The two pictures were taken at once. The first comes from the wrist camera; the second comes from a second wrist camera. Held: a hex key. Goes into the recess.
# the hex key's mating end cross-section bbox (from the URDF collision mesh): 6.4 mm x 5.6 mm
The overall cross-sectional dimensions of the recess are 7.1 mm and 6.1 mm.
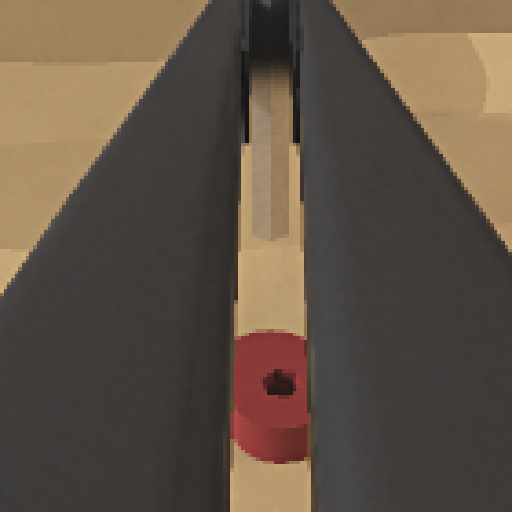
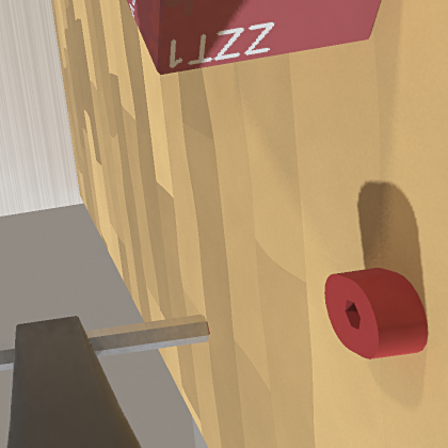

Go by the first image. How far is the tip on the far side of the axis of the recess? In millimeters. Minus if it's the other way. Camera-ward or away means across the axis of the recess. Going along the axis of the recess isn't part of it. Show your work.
The first image: tip at (270, 230), recess at (281, 383)
The second image: tip at (206, 327), recess at (352, 314)
Let g be the gap along the axis, d the offset away from the first image's camera, and s the offset to the right in the first image
s ≈ -1.9 mm
In the first image it looks 24.8 mm out along the axis: 0.66 g + 0.75 d + 0.01 s = 24.8
In the second image it looks 30.8 mm out along the axis: 0.92 g + 0.32 d - 0.22 s = 30.8
Solving: g = 31.0 mm, d = 5.8 mm
Final answer: 5.8
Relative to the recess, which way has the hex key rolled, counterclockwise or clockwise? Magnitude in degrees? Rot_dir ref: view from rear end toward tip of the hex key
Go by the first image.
Clockwise, 18°
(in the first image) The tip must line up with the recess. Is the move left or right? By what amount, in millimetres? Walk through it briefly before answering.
Tip at (270, 230), recess at (281, 383)
Gap along the axis ≈ 30.9 mm
Pushed straight in, it lands at (270, 359)
Its miss has a component of 11.2 px left
Scale that way ≈ 5.83 px/mm
Offset = 11.2 / 5.83 = 1.9 mm
Final answer: Right, 1.9 mm
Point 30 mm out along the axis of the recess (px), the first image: (282, 258)
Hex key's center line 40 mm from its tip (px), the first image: (270, 17)
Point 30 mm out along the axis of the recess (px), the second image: (218, 333)
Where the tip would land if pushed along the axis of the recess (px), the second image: (339, 308)
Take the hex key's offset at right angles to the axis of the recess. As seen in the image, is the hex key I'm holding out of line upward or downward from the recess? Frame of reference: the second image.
upward
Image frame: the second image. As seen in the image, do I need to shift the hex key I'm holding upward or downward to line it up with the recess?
downward
